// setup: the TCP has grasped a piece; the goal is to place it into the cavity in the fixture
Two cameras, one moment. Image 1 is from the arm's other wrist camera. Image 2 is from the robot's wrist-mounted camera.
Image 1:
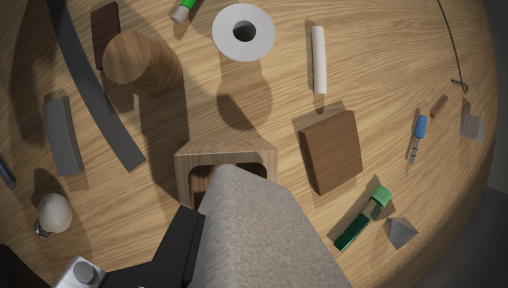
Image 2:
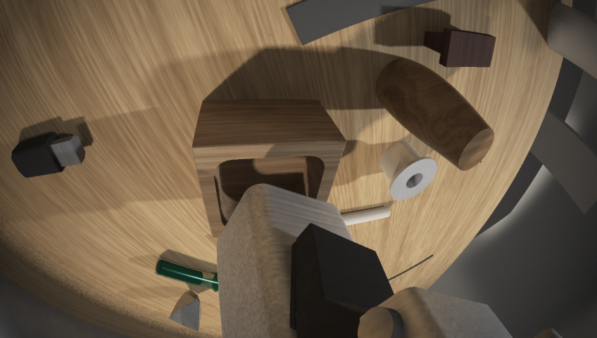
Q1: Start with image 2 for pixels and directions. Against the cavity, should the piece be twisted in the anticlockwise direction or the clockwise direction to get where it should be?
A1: anticlockwise
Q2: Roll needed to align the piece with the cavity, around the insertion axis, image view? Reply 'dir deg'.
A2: ccw 26
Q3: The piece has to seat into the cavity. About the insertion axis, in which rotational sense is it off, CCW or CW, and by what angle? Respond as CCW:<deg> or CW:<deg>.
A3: CW:26
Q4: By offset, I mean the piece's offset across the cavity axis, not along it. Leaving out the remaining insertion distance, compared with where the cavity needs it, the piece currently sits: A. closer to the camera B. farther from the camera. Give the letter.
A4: B
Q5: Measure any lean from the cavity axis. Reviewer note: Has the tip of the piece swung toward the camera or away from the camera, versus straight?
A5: The tip has swung 6° away from the camera.
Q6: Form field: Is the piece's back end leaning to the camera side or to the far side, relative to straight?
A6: The back end leans 6° to the camera side.
